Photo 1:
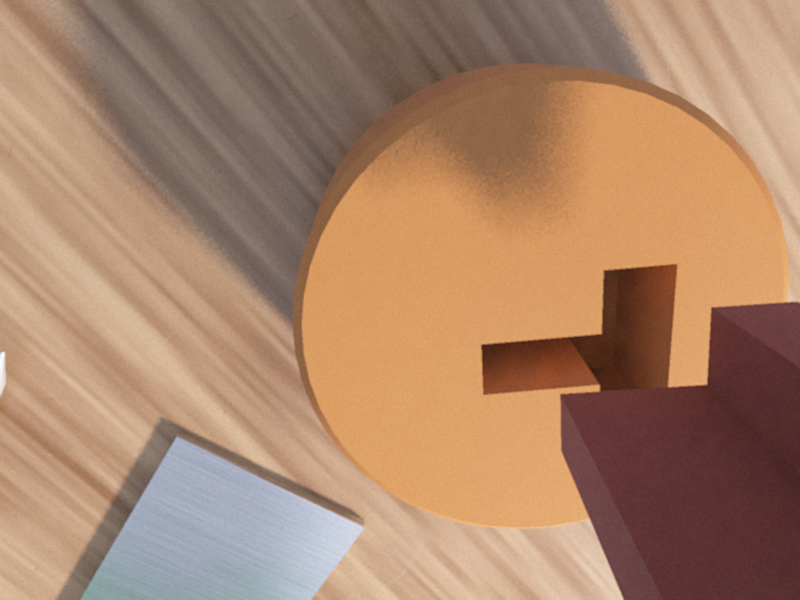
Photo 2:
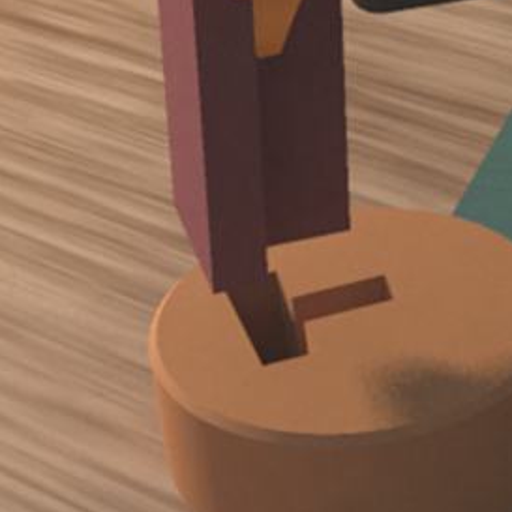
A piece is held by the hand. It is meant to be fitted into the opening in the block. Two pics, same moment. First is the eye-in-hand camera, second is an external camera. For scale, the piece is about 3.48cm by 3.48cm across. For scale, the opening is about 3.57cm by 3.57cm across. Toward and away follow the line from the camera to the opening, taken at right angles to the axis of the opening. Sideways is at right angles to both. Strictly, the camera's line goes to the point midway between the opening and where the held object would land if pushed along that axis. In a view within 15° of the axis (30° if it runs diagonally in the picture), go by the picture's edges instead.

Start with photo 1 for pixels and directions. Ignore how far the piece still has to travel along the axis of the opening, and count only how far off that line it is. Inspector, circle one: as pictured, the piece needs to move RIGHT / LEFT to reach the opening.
Left

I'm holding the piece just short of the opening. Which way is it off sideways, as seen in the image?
Right.

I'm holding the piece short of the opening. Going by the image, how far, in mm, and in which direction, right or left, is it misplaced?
7.8 mm, right

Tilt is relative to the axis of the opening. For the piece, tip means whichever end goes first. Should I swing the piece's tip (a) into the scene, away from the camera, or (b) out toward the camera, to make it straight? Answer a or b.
b

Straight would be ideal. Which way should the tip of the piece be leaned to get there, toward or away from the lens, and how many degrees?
Toward the lens, 6°
